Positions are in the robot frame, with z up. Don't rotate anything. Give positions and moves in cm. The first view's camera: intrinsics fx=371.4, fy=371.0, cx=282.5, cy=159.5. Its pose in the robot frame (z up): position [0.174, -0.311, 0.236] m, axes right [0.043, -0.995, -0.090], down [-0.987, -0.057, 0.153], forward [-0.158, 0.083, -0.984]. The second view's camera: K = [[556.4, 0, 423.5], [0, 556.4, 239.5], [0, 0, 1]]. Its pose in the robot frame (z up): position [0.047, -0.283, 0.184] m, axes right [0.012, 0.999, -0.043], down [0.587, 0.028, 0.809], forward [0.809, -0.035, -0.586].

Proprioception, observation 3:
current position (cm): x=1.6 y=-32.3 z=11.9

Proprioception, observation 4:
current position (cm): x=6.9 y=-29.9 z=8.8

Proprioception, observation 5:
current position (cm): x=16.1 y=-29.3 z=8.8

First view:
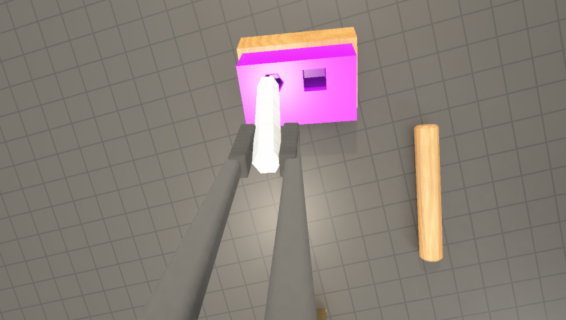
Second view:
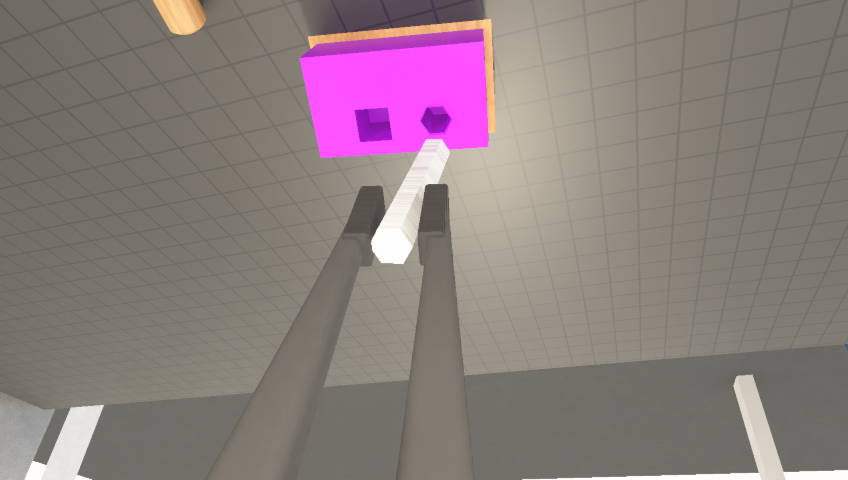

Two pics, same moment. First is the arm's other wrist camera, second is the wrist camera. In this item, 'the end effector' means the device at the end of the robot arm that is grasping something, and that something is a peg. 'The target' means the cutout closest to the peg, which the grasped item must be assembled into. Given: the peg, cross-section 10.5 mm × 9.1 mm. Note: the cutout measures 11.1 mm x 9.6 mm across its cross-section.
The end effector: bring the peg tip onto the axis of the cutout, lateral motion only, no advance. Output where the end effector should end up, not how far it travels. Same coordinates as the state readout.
x=15.6 y=-29.4 z=8.6
